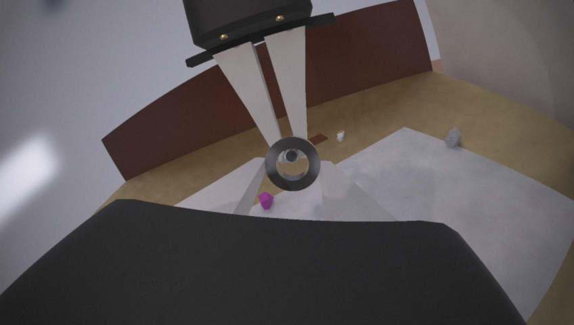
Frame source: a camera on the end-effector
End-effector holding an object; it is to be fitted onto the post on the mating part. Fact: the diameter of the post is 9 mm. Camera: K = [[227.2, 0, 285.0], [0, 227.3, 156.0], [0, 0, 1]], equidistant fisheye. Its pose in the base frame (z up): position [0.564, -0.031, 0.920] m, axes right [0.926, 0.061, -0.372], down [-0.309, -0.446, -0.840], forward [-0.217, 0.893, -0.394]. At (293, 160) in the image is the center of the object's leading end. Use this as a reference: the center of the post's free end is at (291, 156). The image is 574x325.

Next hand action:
It's lined up and straight, so slide it straight on.
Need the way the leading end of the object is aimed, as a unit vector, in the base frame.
[-0.09, 0.96, -0.27]
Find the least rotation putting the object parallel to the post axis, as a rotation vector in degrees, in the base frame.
[0, 0, 0]
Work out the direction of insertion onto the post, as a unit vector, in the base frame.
[-0.09, 0.96, -0.27]
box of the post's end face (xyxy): [285, 150, 297, 162]
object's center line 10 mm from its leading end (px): (292, 164)
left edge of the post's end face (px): (285, 156)
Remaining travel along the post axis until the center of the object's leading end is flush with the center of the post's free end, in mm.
Unclear when looking along the axis: roughly 6 to 21 mm. A look from the side would settle it.
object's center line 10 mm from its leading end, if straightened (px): (292, 164)
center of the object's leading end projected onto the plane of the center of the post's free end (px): (294, 157)
